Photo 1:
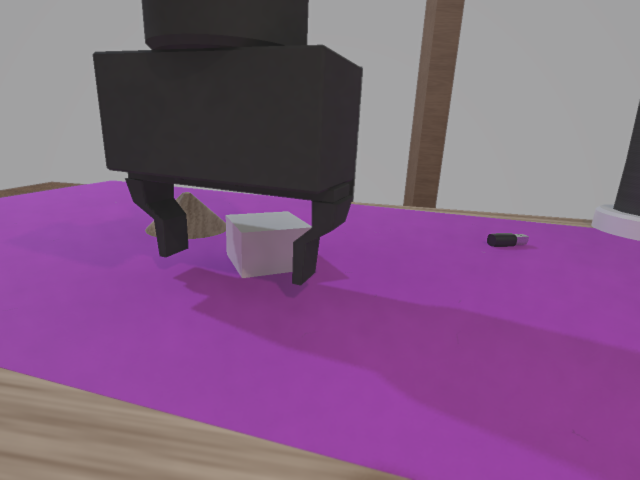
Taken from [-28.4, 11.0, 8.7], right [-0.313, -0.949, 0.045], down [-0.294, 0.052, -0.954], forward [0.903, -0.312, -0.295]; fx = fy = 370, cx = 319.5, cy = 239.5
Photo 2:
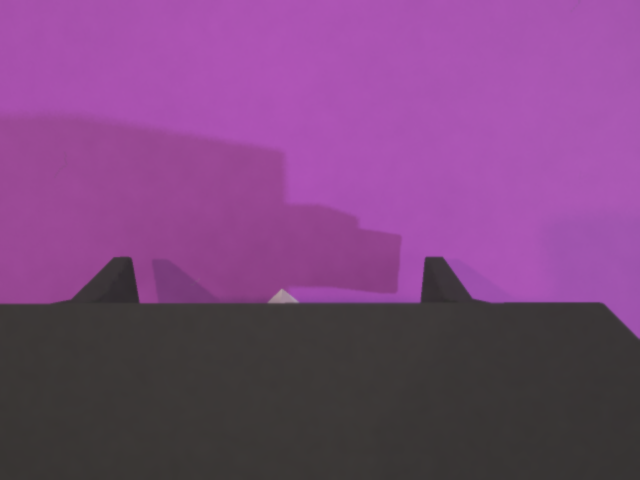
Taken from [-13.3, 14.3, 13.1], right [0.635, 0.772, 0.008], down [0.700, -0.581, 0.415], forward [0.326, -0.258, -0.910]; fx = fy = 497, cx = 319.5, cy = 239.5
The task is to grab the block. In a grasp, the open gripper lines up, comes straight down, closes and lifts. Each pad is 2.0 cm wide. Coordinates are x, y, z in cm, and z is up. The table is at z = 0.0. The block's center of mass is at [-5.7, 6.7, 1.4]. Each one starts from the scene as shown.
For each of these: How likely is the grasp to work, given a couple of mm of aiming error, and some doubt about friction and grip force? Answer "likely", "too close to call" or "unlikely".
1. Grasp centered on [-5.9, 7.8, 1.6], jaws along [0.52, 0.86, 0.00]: too close to call
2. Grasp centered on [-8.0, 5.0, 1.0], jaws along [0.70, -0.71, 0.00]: unlikely
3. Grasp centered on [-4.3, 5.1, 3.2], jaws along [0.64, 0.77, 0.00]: unlikely
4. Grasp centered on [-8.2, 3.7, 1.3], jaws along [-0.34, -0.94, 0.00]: unlikely
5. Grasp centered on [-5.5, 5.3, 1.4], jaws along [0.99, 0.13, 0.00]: likely
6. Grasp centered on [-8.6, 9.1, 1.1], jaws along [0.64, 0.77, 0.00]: unlikely
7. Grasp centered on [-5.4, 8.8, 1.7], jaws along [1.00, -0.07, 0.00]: likely
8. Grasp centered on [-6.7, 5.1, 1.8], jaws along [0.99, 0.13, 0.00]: likely
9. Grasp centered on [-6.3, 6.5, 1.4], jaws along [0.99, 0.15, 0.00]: likely
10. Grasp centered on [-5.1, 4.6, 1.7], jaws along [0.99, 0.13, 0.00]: likely
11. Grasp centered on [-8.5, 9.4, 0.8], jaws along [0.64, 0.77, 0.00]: unlikely
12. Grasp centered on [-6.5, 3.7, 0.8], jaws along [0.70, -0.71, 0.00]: unlikely
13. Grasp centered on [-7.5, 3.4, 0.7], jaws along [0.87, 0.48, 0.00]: unlikely
